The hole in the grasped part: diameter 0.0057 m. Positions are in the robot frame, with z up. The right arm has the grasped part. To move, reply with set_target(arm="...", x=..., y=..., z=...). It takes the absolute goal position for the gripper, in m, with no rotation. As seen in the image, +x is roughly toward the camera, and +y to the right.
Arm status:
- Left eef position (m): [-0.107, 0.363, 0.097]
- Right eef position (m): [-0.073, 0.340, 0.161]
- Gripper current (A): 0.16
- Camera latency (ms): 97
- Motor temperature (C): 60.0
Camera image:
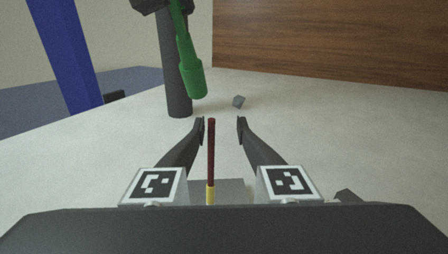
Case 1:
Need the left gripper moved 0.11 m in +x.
set_target(arm="left", x=0.003, y=0.363, z=0.097)
